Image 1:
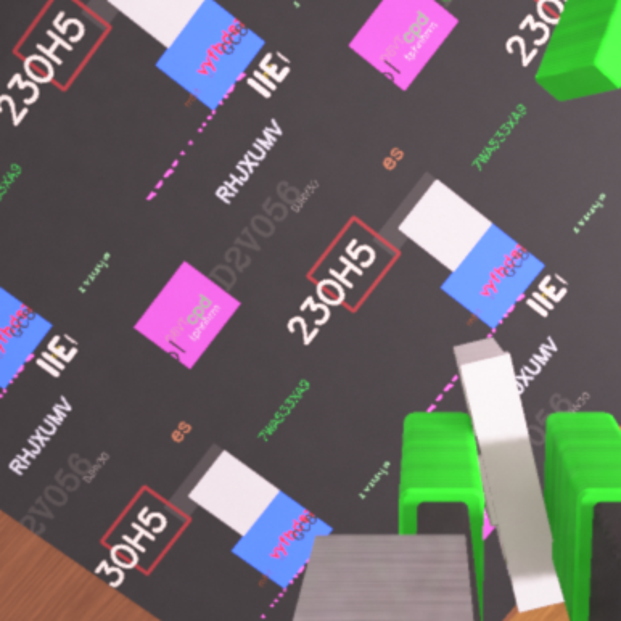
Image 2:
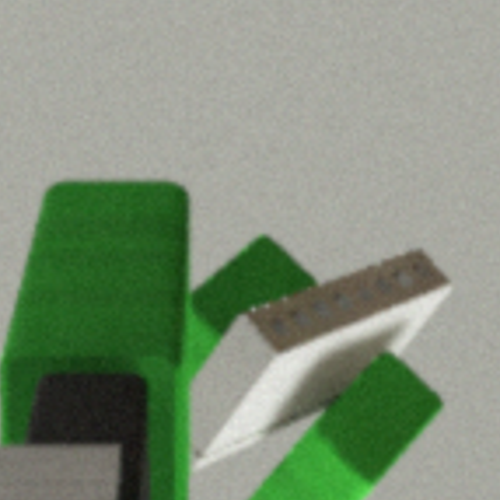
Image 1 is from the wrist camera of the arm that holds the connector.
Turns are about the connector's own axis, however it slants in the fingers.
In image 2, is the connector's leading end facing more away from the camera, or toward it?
Toward
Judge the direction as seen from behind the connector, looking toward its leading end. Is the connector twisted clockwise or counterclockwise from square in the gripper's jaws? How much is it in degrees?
Counterclockwise, 13 deg
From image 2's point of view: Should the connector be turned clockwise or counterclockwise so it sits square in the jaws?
Counterclockwise
